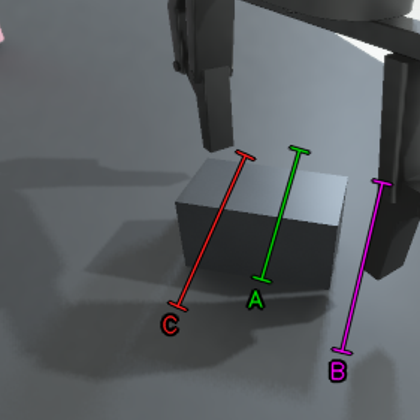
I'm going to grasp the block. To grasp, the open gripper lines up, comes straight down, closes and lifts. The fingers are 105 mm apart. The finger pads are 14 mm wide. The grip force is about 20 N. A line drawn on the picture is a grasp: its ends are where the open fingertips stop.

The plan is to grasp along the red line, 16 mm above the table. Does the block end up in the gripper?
Yes
